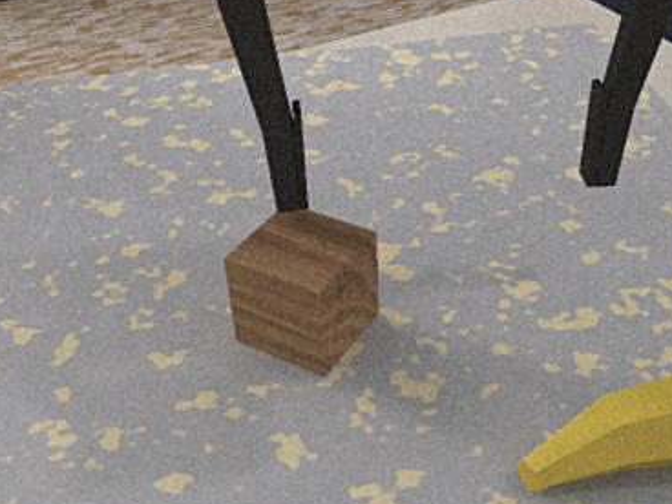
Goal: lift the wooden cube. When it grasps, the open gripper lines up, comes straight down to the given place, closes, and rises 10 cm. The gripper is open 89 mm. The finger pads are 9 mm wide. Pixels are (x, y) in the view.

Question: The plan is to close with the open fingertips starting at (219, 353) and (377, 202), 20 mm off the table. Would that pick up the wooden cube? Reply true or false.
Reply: true
